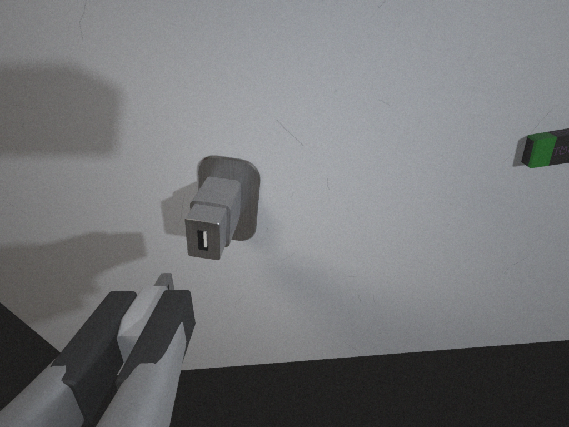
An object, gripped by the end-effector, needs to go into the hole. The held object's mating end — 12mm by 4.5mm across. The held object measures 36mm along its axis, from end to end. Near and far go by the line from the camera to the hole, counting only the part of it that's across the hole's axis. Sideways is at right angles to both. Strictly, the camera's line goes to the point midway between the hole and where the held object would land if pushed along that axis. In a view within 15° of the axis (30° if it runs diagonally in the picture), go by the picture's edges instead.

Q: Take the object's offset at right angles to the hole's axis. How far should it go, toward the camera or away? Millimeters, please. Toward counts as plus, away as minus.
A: +10.1 mm
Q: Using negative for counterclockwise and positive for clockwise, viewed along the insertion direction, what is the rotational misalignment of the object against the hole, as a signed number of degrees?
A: -7°
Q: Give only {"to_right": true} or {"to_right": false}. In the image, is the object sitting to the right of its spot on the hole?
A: {"to_right": false}
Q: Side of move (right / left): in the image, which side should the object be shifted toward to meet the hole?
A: Right
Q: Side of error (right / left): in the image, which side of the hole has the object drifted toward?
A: Left
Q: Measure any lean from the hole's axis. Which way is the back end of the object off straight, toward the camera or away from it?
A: Toward the camera, by 13°.
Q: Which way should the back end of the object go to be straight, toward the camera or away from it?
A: Away from the camera, by 13°.
